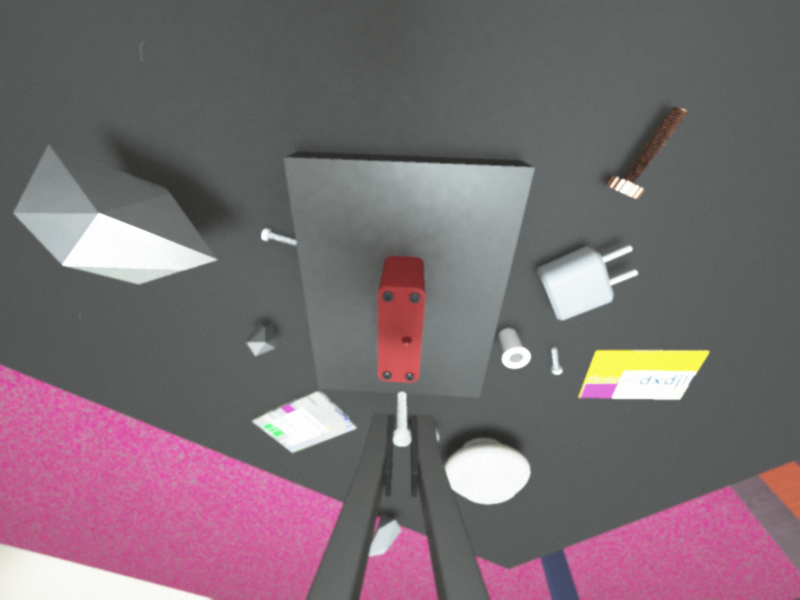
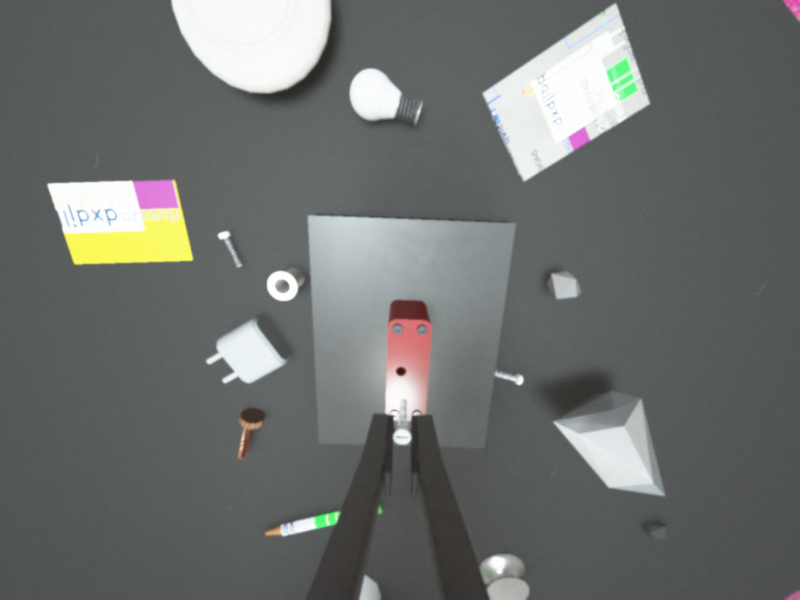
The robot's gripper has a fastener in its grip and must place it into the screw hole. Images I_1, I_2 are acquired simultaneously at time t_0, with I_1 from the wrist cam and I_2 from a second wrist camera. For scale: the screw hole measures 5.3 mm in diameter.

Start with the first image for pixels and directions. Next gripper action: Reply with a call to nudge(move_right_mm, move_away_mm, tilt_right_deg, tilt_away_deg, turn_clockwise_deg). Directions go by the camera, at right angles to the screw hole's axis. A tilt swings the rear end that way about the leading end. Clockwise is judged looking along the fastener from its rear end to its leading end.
nudge(1.2, -4.1, -2, 0, 0)
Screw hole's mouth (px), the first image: (406, 340)
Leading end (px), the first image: (401, 394)
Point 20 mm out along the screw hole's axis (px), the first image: (405, 365)
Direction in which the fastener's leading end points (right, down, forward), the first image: [0.00, -0.53, 0.85]
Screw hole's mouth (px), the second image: (401, 371)
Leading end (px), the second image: (403, 401)
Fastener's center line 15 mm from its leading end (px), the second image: (402, 421)
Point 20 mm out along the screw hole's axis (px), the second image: (401, 390)
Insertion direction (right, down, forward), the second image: [0.00, -0.30, 0.95]
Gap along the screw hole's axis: 35.6 mm
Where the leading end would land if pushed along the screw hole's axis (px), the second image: (403, 365)
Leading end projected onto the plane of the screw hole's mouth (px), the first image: (404, 346)
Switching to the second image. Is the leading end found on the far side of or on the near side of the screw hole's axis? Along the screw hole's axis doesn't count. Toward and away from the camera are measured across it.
Near side
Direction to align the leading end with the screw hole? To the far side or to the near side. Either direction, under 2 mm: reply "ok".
Far side
